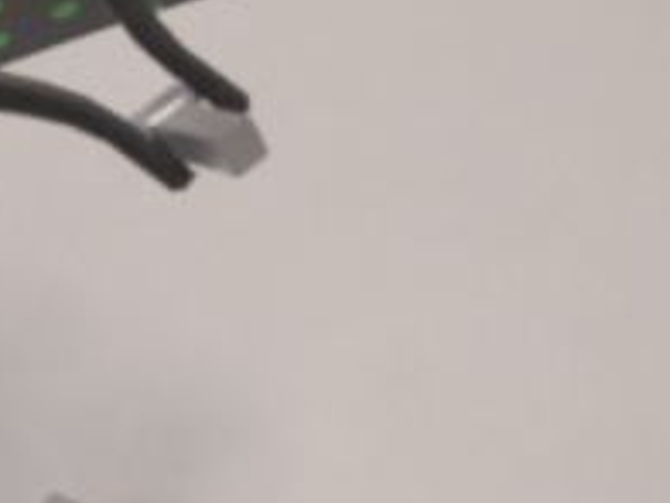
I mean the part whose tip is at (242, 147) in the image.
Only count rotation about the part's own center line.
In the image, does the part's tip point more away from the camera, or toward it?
Toward
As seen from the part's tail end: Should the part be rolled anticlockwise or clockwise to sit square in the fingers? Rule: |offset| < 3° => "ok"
Clockwise
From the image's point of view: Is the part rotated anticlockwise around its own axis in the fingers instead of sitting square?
No
